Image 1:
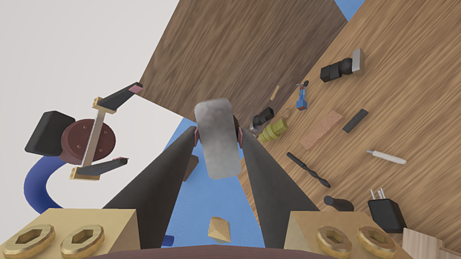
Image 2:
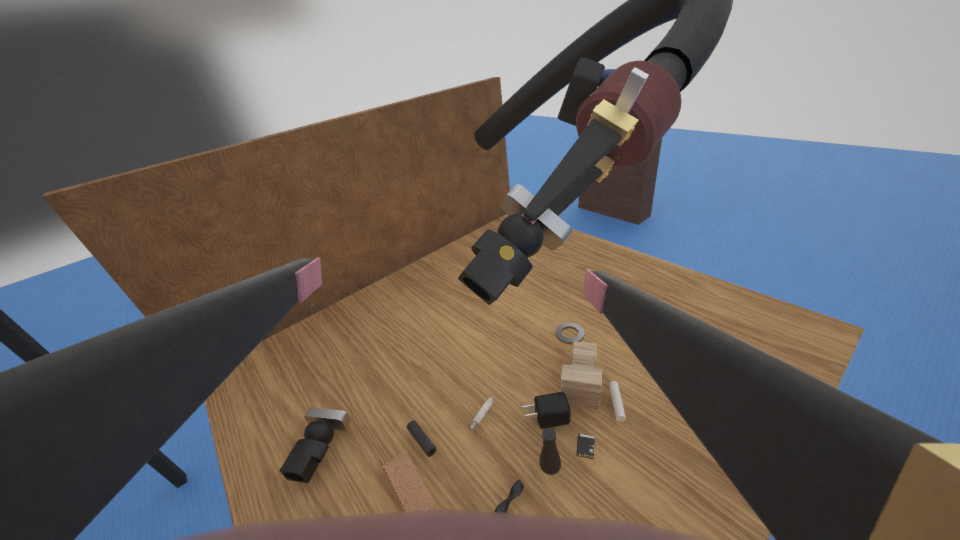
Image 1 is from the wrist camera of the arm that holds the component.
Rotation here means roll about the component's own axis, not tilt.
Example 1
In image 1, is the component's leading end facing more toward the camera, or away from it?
Away
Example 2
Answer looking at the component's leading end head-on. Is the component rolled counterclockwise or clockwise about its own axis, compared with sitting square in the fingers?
Clockwise
